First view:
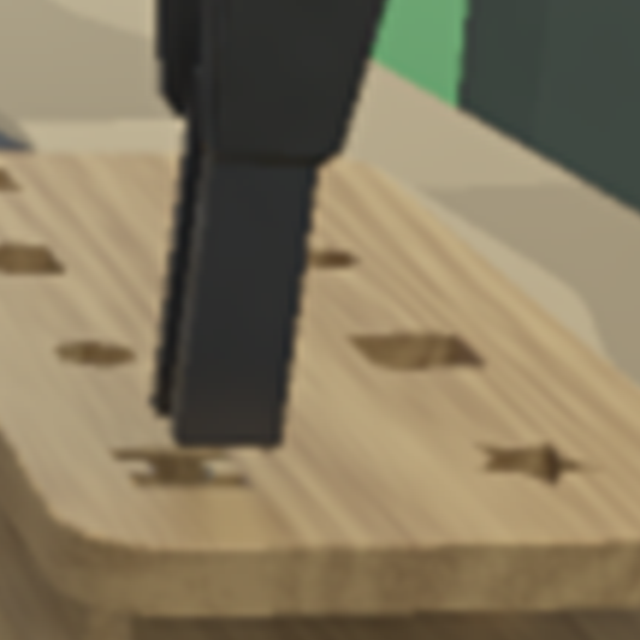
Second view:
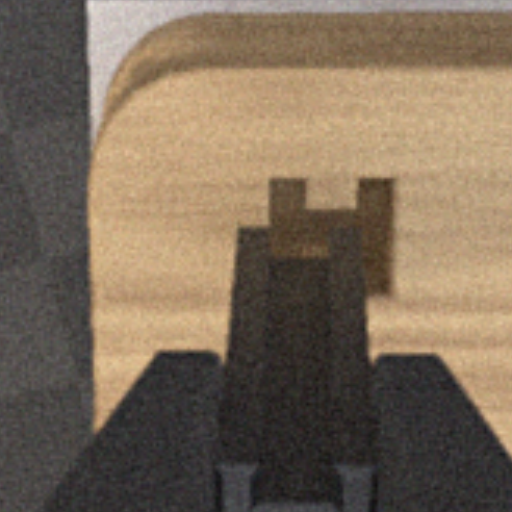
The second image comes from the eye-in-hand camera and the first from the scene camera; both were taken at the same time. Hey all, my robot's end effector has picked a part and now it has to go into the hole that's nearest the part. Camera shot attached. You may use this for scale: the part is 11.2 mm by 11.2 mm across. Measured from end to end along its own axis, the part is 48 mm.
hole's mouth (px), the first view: [180, 466]
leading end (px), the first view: [213, 431]
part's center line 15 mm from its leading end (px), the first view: [232, 290]
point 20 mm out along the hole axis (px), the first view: [194, 278]
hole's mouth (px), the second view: [330, 239]
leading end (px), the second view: [298, 281]
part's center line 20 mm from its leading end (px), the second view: [297, 372]
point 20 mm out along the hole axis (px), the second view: [342, 314]
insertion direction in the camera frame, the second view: [0.00, -0.36, 0.93]
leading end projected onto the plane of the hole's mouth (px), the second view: [296, 263]
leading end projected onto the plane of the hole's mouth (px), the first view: [210, 477]

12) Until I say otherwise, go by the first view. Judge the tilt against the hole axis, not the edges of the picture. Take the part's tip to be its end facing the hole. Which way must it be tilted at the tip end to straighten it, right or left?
right

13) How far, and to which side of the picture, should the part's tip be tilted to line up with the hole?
3° to the right

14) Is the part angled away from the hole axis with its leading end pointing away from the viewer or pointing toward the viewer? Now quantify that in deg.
1 deg away

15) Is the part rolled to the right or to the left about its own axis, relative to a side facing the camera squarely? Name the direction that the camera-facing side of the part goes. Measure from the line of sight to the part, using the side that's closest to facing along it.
right

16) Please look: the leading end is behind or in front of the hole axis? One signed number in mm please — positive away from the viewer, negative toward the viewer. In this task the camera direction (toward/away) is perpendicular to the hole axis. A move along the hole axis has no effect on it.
-2.4

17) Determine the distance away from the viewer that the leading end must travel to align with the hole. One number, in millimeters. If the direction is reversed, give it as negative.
2.4

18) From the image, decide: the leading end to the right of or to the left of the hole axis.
right

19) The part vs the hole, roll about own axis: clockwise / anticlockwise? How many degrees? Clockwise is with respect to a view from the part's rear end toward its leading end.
0 deg

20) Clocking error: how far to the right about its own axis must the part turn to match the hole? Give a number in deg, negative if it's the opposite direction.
0

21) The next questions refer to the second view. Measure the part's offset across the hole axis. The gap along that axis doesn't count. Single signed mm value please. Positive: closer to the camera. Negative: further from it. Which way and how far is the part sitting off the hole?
-1.9

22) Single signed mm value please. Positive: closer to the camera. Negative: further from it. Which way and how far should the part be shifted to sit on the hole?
1.9

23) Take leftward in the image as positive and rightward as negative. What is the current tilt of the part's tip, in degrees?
-3°

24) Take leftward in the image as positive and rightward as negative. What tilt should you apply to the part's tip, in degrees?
3°
